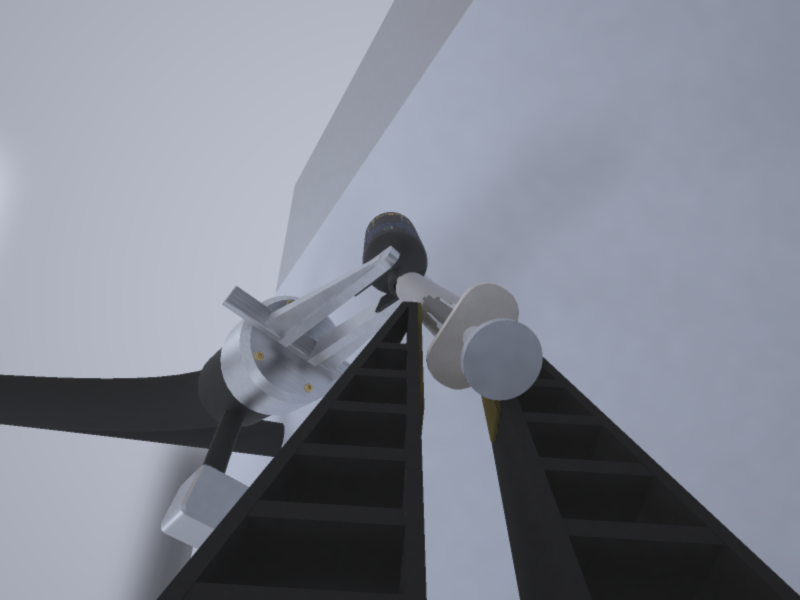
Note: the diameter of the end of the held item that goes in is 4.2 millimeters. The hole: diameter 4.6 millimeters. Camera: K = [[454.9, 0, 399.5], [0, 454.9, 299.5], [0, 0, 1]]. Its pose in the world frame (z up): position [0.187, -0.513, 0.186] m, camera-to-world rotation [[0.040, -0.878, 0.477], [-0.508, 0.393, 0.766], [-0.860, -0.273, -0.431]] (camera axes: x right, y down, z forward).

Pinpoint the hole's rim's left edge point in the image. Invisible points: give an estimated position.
(393, 287)
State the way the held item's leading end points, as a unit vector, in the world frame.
[0.60, 0.76, -0.25]
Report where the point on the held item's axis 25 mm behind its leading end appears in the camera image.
(413, 289)
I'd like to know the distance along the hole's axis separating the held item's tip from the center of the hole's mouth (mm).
12.5
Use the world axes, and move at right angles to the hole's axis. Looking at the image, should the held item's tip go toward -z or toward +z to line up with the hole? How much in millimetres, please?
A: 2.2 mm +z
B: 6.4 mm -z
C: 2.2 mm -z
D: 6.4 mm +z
C
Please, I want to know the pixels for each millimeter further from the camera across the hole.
2.3
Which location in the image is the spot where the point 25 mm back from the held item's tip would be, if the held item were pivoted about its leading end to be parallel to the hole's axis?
(405, 302)
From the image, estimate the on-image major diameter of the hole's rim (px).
11
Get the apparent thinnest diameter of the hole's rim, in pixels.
11
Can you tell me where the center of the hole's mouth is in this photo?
(399, 286)
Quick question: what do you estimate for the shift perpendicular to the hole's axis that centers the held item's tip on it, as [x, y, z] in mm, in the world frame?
[-4.3, 4.0, -2.2]
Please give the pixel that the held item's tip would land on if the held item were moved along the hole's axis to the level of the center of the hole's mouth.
(399, 271)
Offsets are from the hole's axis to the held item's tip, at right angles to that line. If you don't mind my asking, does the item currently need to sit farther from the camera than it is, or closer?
farther
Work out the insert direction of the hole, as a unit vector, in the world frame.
[0.73, 0.62, -0.27]
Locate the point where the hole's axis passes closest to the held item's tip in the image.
(400, 296)
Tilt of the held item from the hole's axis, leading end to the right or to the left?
Left
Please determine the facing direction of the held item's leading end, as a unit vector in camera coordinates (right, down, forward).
[-0.15, -0.16, 0.98]
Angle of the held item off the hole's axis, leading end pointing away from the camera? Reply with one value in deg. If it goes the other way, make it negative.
8
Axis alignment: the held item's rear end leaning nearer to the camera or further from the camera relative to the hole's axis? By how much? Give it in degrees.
8 degrees nearer
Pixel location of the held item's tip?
(401, 280)
